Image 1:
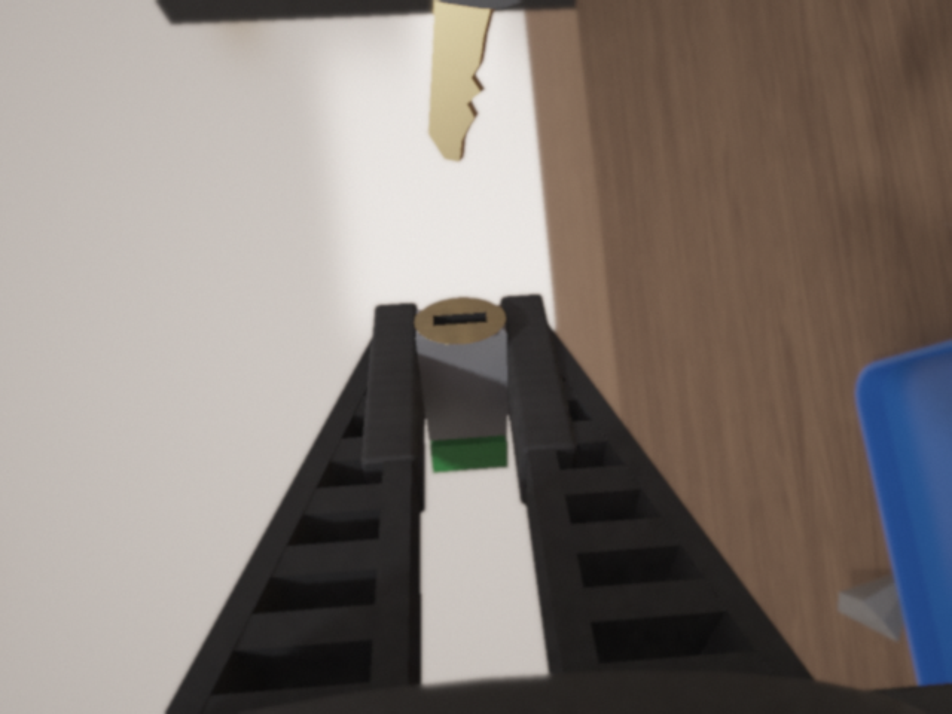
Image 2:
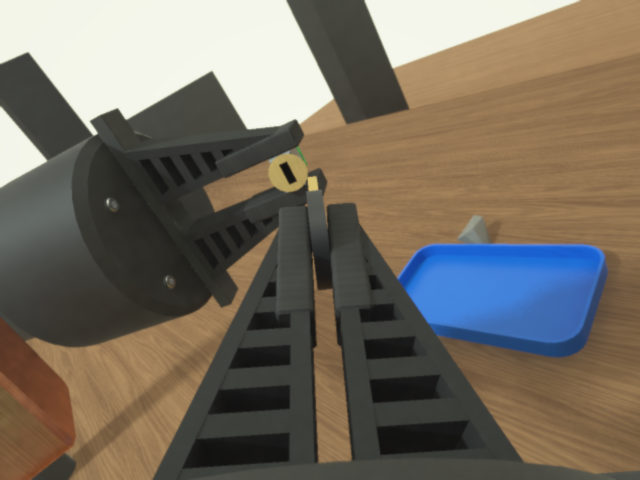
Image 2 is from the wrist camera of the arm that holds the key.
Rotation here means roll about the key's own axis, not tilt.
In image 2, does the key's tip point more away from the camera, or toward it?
away
